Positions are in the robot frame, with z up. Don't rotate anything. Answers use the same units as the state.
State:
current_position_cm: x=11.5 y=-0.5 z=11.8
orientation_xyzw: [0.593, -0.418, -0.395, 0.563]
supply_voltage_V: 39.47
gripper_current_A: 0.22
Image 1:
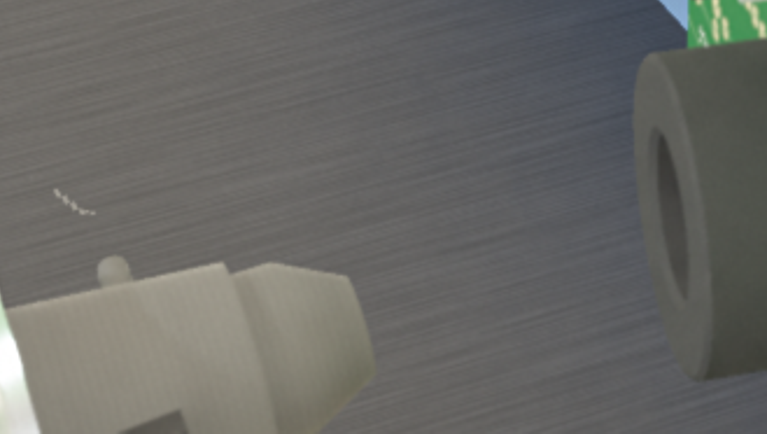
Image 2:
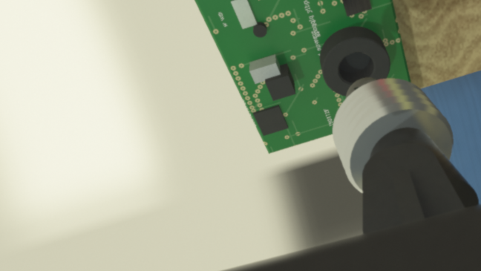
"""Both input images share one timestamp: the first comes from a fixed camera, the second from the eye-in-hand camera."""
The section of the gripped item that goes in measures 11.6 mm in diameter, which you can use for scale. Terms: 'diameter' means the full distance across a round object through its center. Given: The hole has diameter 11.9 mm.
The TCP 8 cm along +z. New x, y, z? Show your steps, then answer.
Now at x=11.5 y=-0.5 z=11.8
Move by x=0.0 y=0.0 z=8.0
x: 11.5 + 0.0 = 11.5
y: -0.5 + 0.0 = -0.5
z: 11.8 + 8.0 = 19.8
Final answer: x=11.5 y=-0.5 z=19.8
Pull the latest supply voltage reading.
39.47 V
